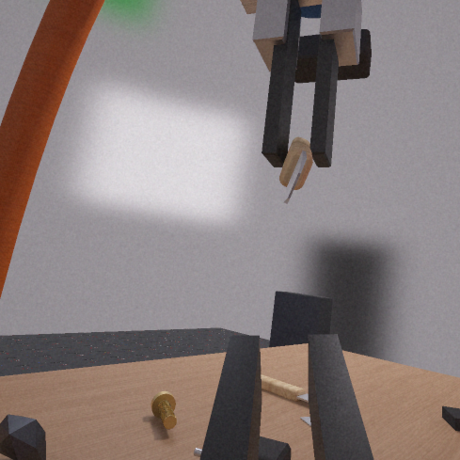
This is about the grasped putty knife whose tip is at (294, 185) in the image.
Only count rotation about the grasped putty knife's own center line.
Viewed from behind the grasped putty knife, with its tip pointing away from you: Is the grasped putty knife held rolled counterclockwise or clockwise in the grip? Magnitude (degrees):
25.1 degrees counterclockwise
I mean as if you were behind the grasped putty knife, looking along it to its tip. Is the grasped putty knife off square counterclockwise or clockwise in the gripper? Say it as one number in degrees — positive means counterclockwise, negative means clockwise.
+25.1
